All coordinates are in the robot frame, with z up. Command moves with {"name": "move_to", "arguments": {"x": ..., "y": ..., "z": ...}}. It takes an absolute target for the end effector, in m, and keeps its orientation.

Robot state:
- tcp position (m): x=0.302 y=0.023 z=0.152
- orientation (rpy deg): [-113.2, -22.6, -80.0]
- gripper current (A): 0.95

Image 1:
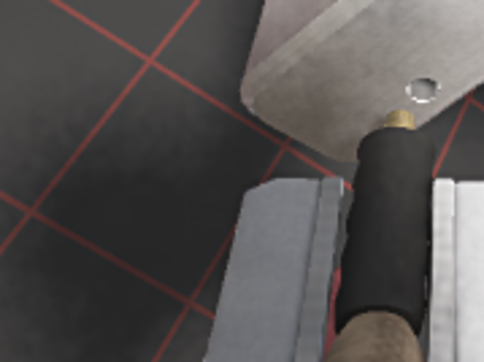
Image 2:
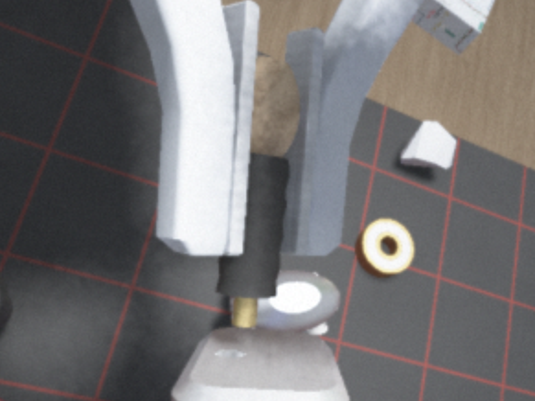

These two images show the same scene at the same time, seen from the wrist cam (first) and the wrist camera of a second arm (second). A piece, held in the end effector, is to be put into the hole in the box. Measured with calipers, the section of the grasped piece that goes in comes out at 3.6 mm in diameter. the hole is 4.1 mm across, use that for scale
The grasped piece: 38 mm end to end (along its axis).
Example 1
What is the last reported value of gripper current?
0.95 A
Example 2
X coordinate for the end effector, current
0.302 m
